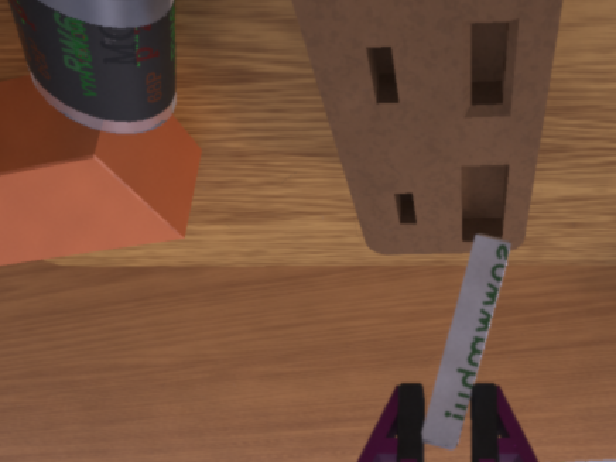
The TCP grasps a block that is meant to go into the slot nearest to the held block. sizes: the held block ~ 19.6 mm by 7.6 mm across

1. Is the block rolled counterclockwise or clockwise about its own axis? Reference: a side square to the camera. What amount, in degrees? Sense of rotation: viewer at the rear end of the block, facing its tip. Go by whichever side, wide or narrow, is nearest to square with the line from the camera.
Counterclockwise, 3°

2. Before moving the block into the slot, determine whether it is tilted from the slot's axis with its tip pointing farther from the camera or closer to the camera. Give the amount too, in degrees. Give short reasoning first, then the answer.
If it were straight, the block would be seen about 54° from end-on
It's seen about 71° from end-on
Its rear end leans 71 - 54 = 17° farther from the camera, so its tip points closer to the camera
Answer: Closer, 17°

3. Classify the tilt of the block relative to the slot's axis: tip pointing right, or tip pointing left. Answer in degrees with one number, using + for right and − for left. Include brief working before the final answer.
Tip at (492, 251)
30 mm back along its center line: (457, 380)
If it were straight, that would be at (496, 374)
The difference has a component of 40.5 px left
At about 4.64 px/mm, that's 40.5 / 4.64 = 8.7 mm
Its rear end leans asin(8.7 / 30) = 17° that way, so its tip points right
Answer: 17

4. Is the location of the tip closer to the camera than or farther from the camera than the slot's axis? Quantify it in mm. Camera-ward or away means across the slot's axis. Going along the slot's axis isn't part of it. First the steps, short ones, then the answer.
Tip at (492, 251), slot at (488, 72)
Gap along the axis ≈ 45.4 mm
Pushed straight in, it lands at (487, 99)
Its miss has a component of 26.5 px farther from the camera
Scale that way ≈ 3.75 px/mm
Offset = 26.5 / 3.75 = 7.1 mm
Answer: Farther, 7.1 mm

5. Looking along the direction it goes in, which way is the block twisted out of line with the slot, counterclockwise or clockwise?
It's twisted 2° clockwise out of line.

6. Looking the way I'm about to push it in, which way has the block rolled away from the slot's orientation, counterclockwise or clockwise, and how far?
Clockwise, 2°.
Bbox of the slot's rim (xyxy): [471, 27, 509, 110]
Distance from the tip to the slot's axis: 7.1 mm
